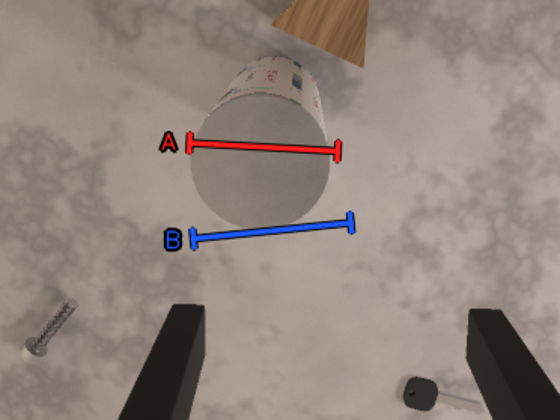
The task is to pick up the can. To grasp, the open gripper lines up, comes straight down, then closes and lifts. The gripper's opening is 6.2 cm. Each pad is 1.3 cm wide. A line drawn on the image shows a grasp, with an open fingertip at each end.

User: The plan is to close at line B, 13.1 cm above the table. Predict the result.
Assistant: It slips out as the fingers close.
